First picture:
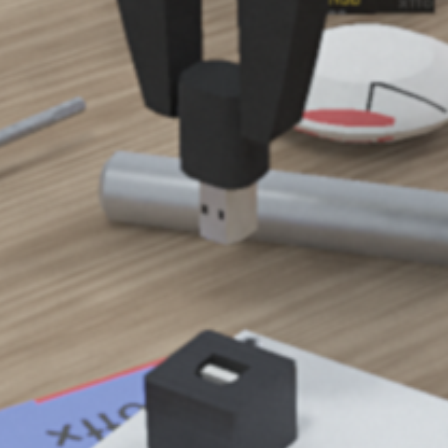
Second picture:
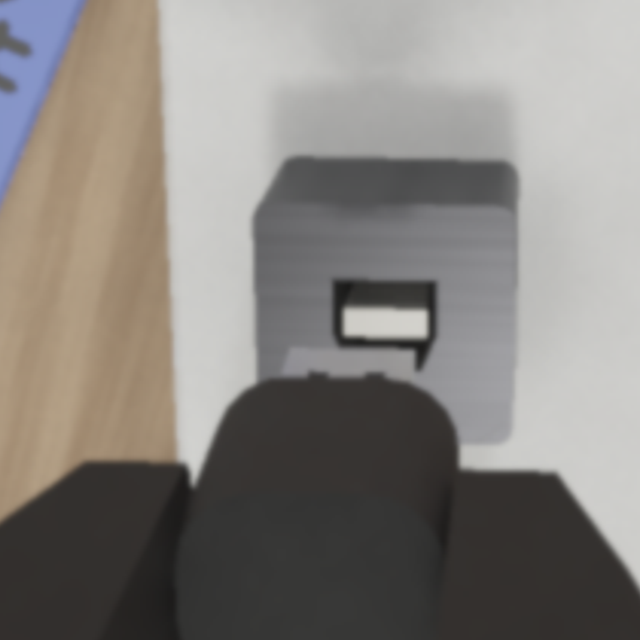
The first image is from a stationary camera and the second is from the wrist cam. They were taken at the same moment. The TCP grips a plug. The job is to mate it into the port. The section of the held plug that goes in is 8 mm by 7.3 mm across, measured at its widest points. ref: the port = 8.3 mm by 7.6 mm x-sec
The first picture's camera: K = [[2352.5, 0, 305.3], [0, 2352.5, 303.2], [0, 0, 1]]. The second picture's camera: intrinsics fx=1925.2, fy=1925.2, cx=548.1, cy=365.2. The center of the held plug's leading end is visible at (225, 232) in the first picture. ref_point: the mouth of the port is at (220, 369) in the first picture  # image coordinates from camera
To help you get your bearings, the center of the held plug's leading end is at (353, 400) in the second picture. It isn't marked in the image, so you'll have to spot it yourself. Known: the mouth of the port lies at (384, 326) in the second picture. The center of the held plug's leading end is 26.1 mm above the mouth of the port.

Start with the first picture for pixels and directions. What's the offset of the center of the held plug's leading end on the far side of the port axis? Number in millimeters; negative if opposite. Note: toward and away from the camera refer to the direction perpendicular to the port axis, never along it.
2.5
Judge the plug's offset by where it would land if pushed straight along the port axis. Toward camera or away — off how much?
2.5 mm away from the camera.
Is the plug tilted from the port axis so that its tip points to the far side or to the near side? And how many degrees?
Far side, 1°
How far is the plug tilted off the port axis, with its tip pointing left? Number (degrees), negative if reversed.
1
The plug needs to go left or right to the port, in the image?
Left
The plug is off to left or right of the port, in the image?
Right
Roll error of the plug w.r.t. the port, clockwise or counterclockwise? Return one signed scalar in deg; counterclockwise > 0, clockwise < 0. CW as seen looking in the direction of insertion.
0
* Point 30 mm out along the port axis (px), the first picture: (214, 220)
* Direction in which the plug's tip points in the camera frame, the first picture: [0.00, 0.85, 0.53]
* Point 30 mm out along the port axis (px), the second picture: (347, 467)
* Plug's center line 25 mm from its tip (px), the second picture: (318, 561)
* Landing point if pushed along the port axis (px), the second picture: (384, 287)
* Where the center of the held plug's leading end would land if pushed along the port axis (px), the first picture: (230, 361)
